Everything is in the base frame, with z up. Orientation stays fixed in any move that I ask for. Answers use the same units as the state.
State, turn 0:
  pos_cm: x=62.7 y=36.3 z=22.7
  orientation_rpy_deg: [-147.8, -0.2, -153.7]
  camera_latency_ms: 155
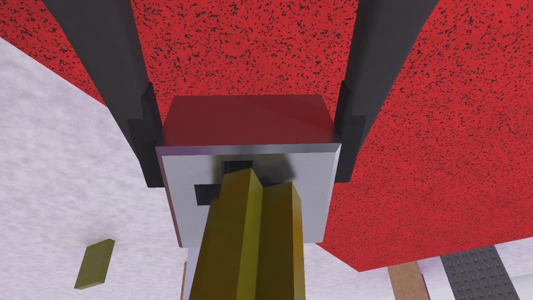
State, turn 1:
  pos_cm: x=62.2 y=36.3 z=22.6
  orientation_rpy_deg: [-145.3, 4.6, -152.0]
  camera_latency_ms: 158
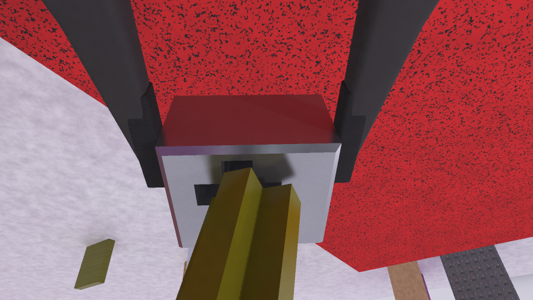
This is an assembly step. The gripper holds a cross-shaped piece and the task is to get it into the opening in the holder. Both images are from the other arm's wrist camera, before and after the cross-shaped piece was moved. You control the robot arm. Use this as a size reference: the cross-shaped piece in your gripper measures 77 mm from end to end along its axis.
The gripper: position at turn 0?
x=62.7 y=36.3 z=22.7

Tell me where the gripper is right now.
x=62.2 y=36.3 z=22.6

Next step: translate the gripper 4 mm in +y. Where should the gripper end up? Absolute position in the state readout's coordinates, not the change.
x=62.2 y=36.7 z=22.6
